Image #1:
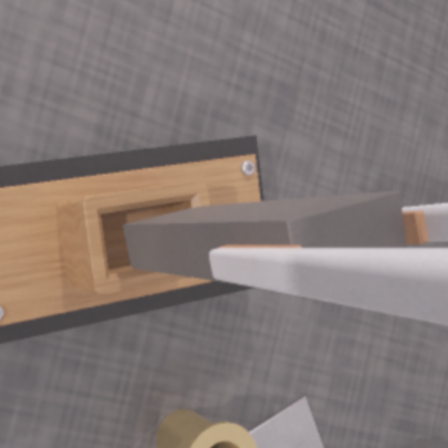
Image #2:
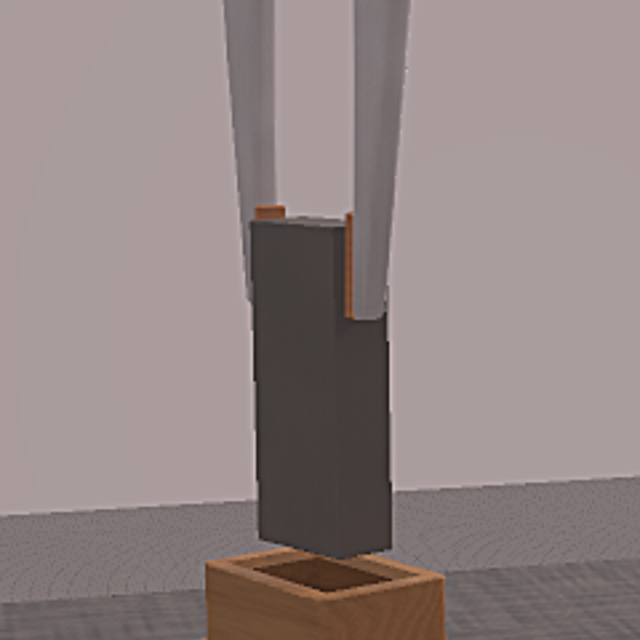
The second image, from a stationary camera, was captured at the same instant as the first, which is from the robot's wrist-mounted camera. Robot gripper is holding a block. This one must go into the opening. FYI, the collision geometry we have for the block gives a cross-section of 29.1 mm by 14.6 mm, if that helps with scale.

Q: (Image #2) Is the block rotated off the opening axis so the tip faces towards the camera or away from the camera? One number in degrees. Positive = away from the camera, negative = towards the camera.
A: 0.1
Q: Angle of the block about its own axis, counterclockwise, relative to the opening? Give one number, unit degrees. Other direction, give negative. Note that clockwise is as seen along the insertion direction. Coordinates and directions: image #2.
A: 4.0
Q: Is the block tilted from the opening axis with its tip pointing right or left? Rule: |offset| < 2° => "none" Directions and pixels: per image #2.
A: none
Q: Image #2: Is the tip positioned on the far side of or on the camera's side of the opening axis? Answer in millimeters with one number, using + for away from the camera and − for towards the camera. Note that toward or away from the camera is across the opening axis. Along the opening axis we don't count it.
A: -1
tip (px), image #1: (165, 236)
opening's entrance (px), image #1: (153, 236)
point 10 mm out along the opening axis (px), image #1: (169, 236)
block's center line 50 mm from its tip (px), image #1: (274, 239)
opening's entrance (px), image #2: (323, 568)
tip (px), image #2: (324, 545)
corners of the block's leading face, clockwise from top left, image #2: (258, 540), (310, 530), (392, 549), (339, 560)
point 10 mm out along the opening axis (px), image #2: (321, 524)
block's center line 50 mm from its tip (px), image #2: (319, 319)
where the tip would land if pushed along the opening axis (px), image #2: (325, 569)
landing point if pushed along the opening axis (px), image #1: (156, 236)
